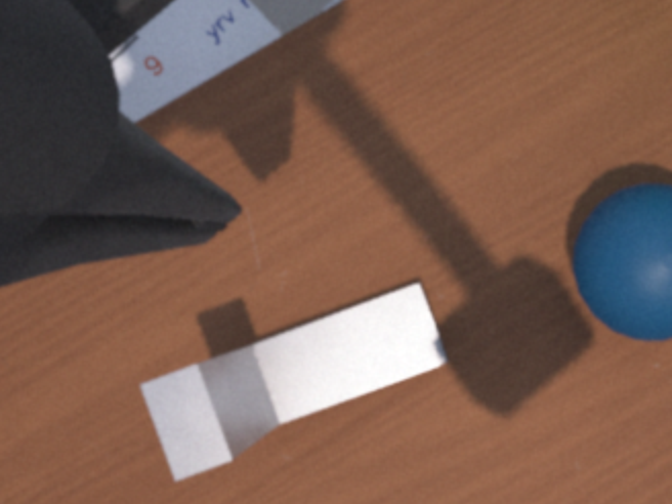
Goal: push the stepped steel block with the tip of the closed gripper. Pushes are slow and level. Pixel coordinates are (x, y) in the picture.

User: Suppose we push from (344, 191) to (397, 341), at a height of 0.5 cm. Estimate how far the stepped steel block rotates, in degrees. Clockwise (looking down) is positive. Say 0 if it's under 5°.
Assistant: 25
